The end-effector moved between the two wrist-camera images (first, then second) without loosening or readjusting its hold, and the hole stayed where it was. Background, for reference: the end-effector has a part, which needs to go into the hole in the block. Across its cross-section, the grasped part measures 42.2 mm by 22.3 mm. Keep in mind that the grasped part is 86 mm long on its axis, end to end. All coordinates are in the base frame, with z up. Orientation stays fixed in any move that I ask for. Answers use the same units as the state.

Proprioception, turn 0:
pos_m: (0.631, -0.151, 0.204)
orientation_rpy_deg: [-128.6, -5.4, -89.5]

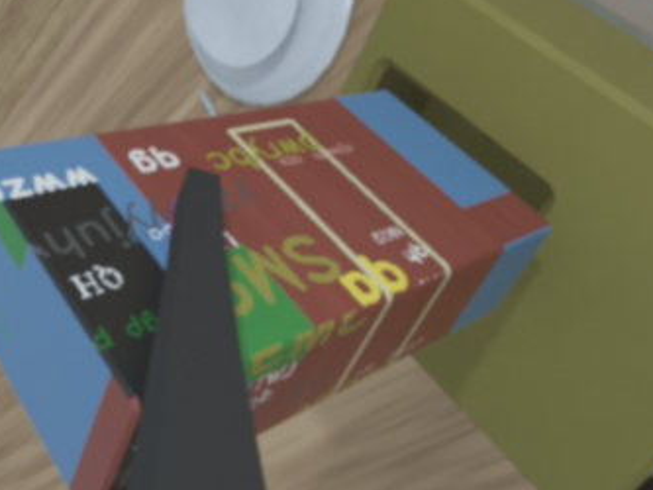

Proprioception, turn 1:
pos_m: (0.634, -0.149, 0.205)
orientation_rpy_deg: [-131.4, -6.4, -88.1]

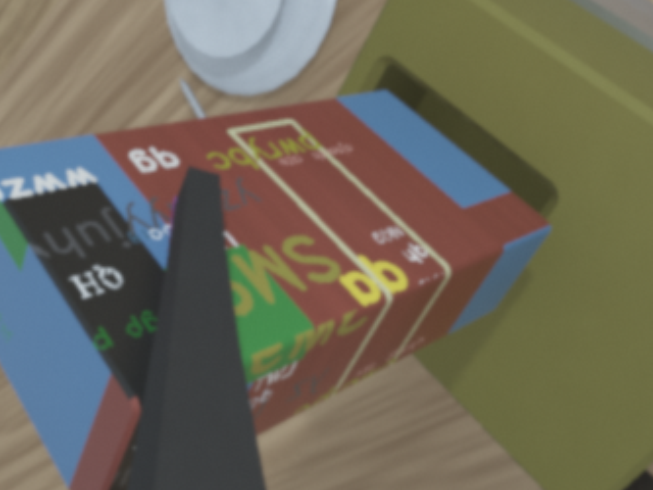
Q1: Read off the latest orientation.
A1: [-131.4, -6.4, -88.1]
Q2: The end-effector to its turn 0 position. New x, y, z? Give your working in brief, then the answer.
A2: Now at (0.634, -0.149, 0.205)
Move by (-0.003, -0.002, -0.001)
x: 0.634 - 0.003 = 0.631
y: -0.149 - 0.002 = -0.151
z: 0.205 - 0.001 = 0.204
So: (0.631, -0.151, 0.204)
